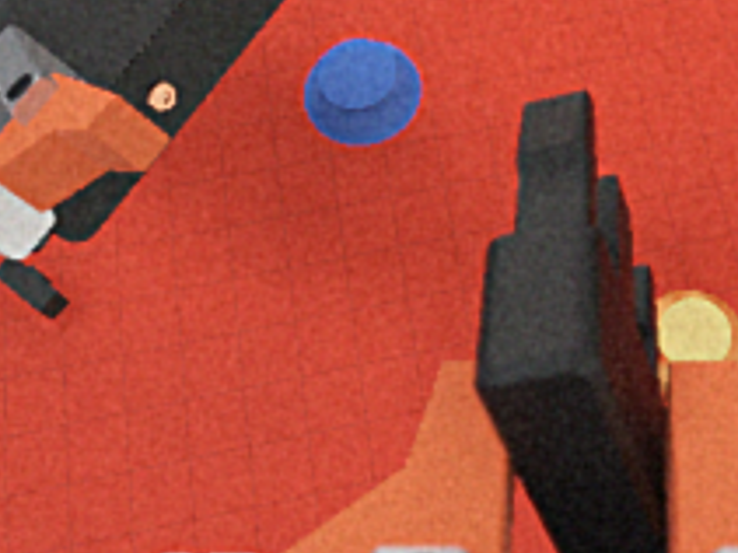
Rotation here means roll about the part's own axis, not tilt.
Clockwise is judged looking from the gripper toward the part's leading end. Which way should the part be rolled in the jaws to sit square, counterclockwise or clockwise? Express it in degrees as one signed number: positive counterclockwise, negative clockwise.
-15.5
